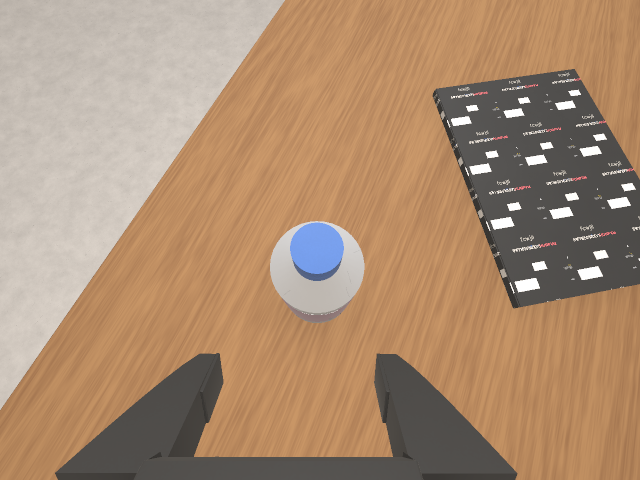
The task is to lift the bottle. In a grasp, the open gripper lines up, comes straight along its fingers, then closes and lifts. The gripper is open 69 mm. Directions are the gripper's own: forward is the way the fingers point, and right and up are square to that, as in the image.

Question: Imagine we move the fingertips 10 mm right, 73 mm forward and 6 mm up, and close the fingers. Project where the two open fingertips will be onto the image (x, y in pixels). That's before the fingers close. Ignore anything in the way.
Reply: (269, 278) and (372, 278)

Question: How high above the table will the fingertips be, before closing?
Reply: 71 mm

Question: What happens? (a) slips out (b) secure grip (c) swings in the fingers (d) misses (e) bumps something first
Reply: b
